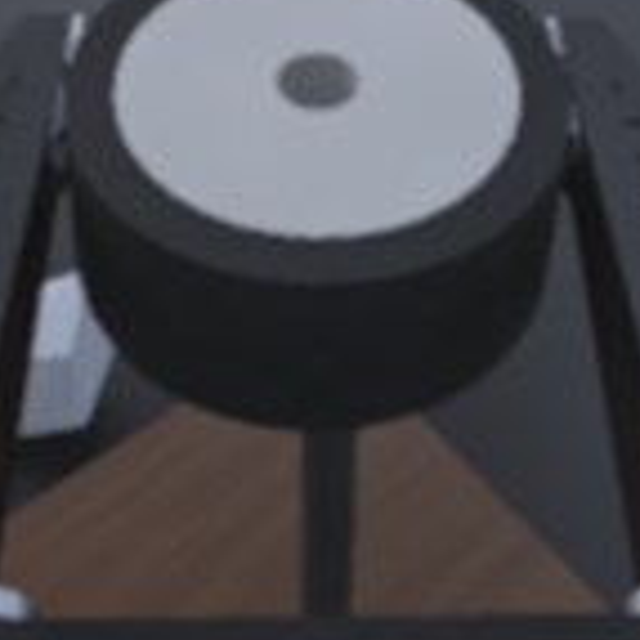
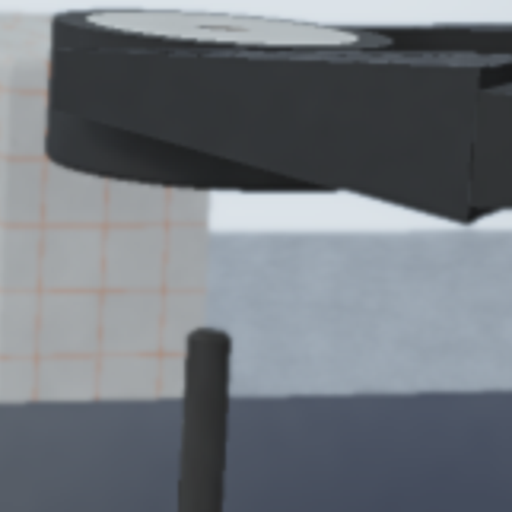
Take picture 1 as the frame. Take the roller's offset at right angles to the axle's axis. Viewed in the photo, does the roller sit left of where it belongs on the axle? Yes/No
Yes

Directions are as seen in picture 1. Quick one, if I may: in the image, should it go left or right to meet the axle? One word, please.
right
